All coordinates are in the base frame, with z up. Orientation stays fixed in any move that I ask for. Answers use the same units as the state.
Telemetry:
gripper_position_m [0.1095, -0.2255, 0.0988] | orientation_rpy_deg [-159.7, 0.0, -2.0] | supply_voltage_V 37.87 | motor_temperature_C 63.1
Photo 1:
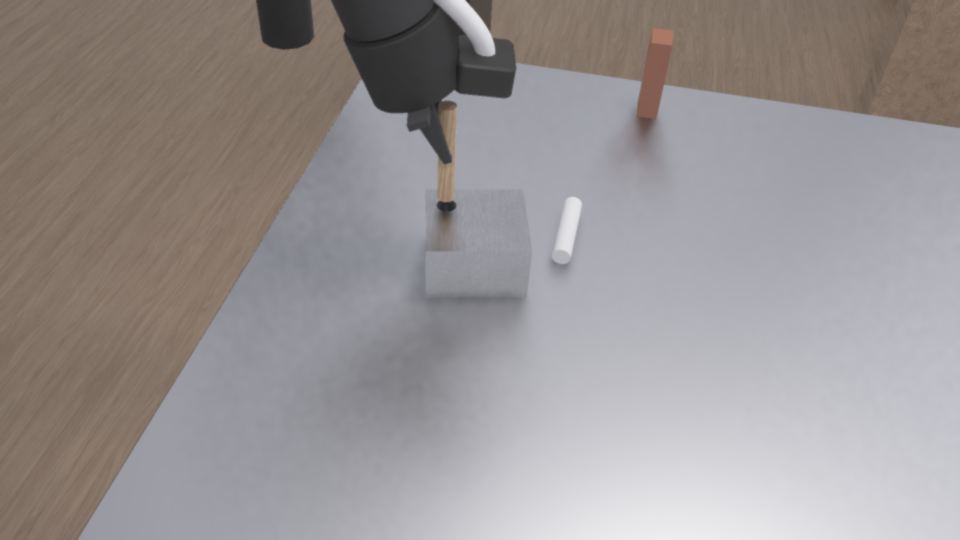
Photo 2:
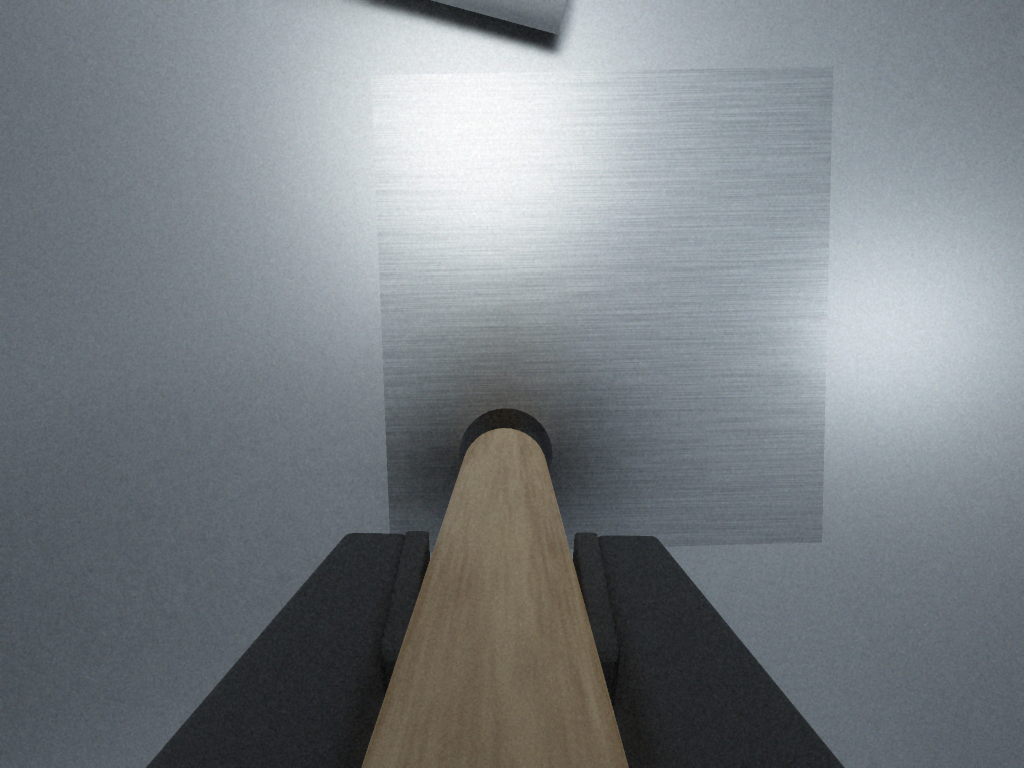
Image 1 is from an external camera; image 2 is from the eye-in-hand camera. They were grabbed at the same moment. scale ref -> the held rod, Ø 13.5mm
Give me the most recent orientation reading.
[-159.7, 0.0, -2.0]
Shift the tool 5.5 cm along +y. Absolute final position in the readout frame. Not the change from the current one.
[0.1095, -0.1705, 0.0988]
